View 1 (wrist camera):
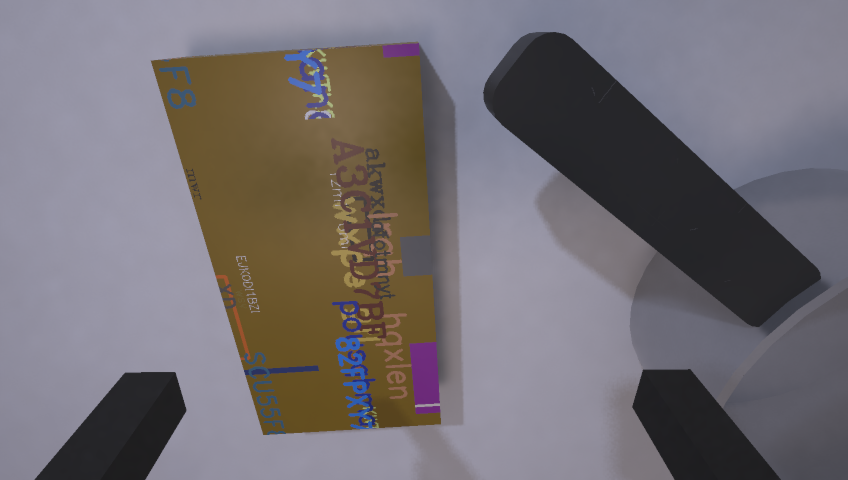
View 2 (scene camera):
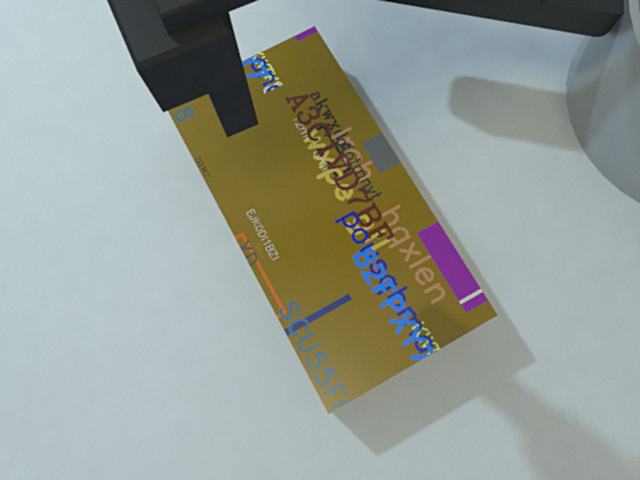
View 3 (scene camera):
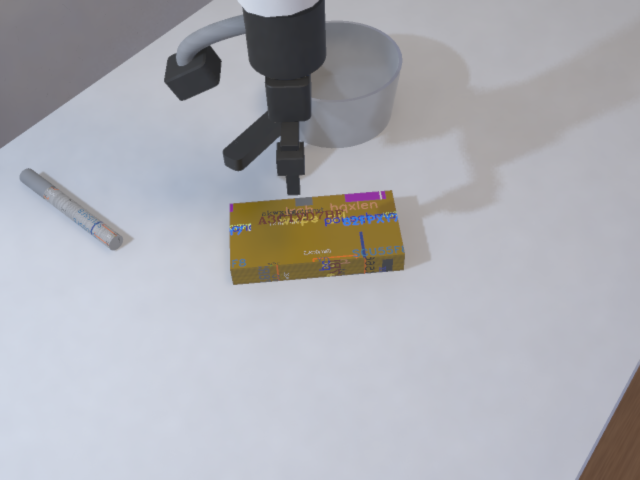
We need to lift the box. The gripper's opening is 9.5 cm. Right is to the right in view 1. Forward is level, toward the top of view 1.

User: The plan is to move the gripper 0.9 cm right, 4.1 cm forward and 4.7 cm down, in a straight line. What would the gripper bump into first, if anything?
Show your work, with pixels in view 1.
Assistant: Path of the gripper's tip: [412, 385] to [443, 139]
Height above the table: 9.1 cm to 4.4 cm
After 3.8 cm, a finger hits the pan at [632, 209].
Answer: The pan

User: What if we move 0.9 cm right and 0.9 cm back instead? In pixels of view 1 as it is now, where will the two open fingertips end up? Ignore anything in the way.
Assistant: [233, 416] and [664, 412]

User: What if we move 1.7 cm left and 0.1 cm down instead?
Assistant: [102, 385] and [553, 382]
